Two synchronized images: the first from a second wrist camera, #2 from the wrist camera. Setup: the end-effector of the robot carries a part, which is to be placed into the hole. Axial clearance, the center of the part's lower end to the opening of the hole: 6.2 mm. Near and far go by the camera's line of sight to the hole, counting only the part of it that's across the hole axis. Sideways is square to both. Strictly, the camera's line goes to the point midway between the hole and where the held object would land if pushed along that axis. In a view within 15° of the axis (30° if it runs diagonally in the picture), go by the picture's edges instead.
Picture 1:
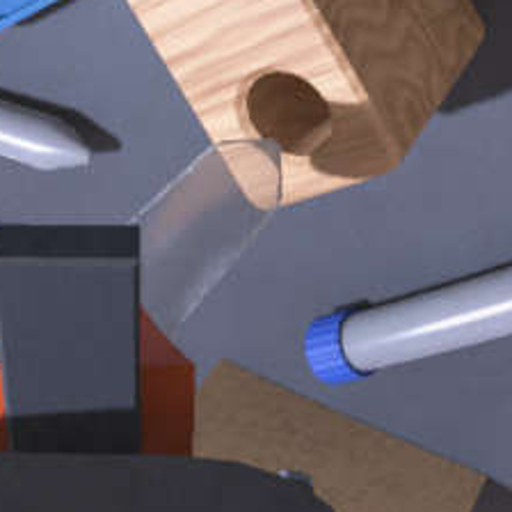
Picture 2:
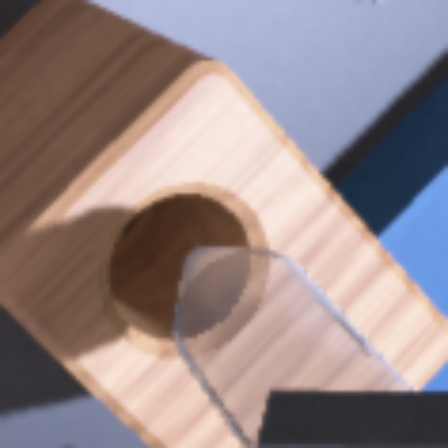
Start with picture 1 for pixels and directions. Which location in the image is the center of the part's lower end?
(270, 148)

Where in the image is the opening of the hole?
(284, 118)

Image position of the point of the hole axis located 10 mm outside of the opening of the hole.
(261, 144)

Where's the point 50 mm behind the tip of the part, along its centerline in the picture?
(145, 281)

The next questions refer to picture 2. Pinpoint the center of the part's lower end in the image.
(201, 262)

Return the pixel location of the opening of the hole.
(186, 271)

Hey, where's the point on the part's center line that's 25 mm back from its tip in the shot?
(279, 360)

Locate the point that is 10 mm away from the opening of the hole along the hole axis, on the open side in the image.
(218, 296)

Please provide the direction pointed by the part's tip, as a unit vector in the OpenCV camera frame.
[-0.48, -0.29, 0.83]

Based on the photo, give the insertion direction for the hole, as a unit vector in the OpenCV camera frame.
[-0.54, -0.16, 0.82]

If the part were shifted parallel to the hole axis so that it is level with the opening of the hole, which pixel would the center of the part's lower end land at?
(182, 247)

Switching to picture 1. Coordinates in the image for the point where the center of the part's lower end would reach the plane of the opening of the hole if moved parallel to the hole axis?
(285, 132)

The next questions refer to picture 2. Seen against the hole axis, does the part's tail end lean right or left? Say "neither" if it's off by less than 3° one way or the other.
Left

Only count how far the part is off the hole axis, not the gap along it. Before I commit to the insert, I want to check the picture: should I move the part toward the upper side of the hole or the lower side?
Move it toward the lower side in the picture.

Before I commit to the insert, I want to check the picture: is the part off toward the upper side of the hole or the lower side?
It's off toward the upper side in the picture.

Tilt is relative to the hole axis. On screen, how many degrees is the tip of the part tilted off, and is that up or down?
7.1°, up

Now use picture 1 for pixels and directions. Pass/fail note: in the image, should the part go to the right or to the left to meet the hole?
To the left

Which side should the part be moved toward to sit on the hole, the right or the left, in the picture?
left
